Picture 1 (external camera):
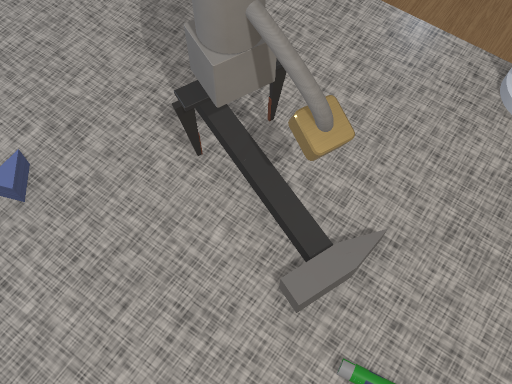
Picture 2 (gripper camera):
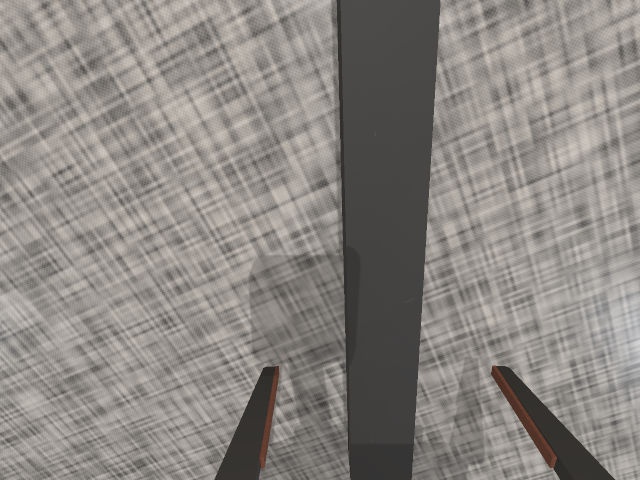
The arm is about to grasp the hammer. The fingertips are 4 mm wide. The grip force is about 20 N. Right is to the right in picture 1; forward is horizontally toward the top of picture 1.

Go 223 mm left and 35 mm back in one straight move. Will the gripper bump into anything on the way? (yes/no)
yes
